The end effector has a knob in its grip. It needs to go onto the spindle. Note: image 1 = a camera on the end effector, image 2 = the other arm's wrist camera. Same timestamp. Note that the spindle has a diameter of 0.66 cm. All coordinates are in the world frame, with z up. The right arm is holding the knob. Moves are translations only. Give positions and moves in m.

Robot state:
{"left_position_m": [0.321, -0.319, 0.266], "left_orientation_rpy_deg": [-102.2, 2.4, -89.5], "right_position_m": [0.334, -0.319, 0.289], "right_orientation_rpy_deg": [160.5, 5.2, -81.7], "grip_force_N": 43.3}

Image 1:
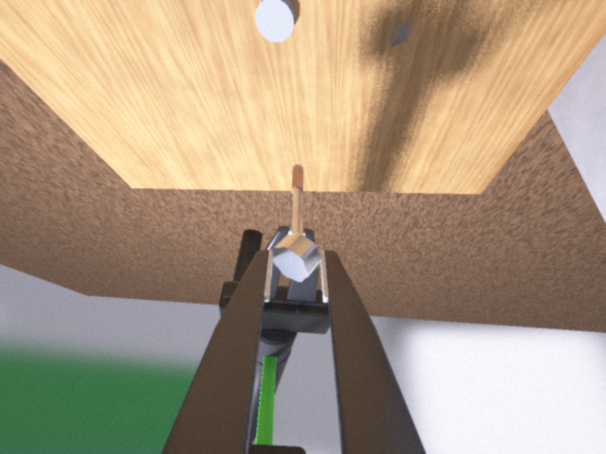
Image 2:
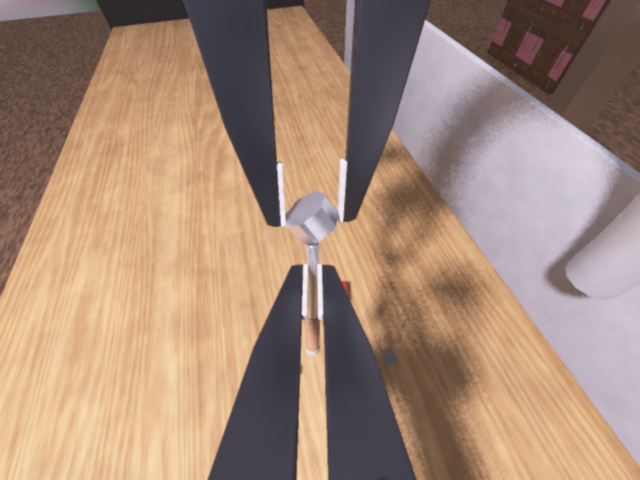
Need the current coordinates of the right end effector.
[0.334, -0.319, 0.289]
